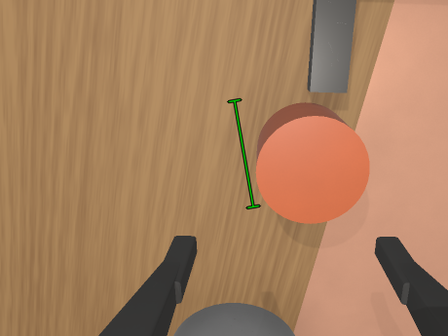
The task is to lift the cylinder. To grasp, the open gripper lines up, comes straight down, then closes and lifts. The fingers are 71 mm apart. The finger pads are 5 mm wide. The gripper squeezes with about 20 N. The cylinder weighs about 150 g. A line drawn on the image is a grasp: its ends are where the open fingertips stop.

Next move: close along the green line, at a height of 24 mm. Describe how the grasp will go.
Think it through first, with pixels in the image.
Open fingertips: [234, 100] and [253, 206]
Way in: clear.
Between the pads: nothing. They close 4 mm to the side of it.
Answer: The fingers miss it, and close on air.
